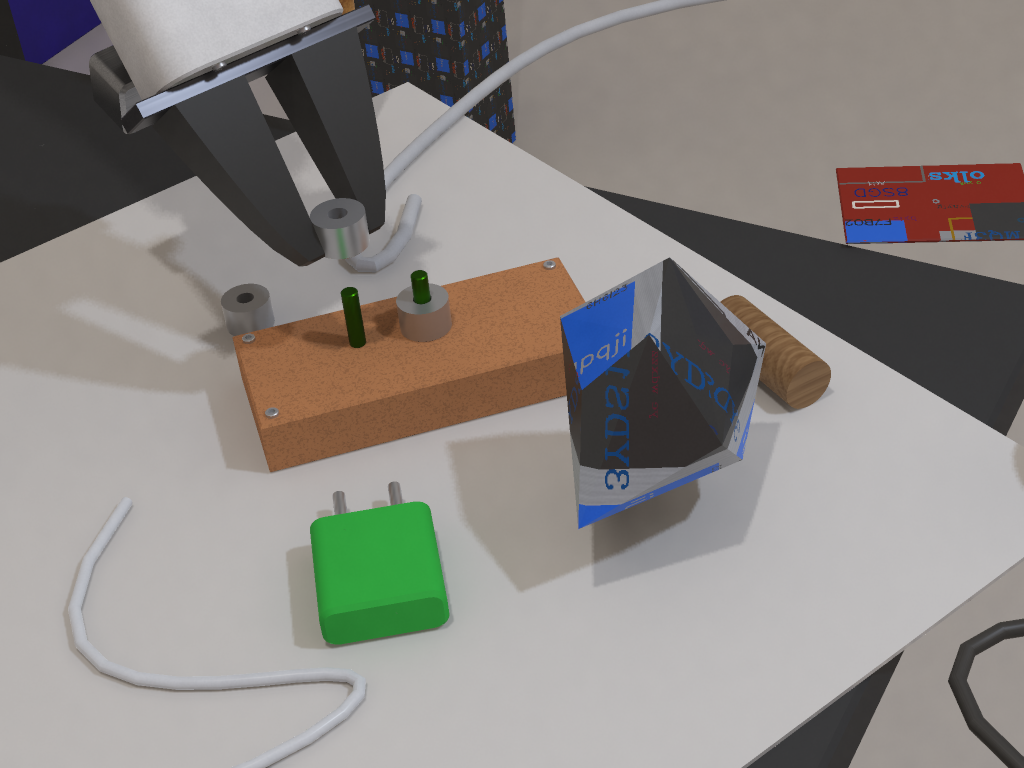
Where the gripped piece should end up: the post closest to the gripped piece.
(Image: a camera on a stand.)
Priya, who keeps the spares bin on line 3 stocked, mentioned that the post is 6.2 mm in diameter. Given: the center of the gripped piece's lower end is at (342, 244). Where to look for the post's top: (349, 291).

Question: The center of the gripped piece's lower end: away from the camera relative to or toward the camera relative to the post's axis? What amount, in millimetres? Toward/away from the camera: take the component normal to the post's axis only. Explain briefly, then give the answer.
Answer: Bottom at (342, 244), post at (349, 291)
Gap along the axis ≈ 21.5 mm
Pushed straight on, it lands at (351, 293)
Its miss has a component of 3.0 px toward the camera
Scale that way ≈ 1.62 px/mm
Offset = 3.0 / 1.62 = 1.9 mm
=> Toward, 1.9 mm

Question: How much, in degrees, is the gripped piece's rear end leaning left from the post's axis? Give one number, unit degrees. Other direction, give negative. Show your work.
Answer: Bottom at (342, 244)
10 mm back along its center line: (338, 220)
If it were straight, that would be at (338, 220)
The difference has a component of 0.0 px left
At about 2.91 px/mm, that's 0.0 / 2.91 = 0.0 mm
Its rear end leans asin(0.0 / 10) = 0° that way
=> 0

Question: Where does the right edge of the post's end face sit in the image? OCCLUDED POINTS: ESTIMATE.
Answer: (356, 289)

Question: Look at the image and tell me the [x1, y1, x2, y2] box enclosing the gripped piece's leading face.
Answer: [315, 228, 369, 259]

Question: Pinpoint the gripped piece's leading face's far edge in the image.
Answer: (340, 229)

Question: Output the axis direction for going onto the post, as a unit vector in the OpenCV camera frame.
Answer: [0.08, 0.78, 0.63]

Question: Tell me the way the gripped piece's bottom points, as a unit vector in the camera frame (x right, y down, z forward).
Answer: [0.08, 0.78, 0.63]

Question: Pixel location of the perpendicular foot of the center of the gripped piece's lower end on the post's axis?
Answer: (340, 241)
